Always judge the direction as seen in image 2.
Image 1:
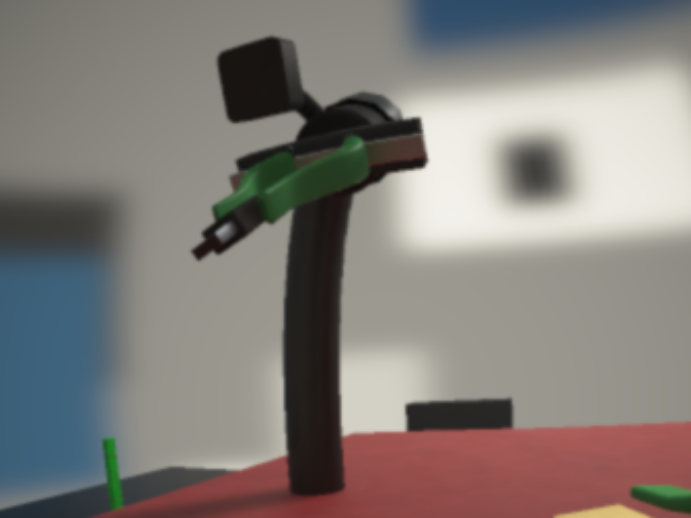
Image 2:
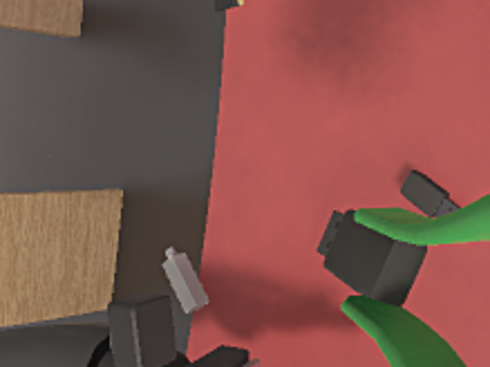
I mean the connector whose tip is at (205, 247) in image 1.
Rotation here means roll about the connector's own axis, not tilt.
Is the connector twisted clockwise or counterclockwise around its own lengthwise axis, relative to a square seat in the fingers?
Clockwise
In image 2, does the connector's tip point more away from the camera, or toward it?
Away
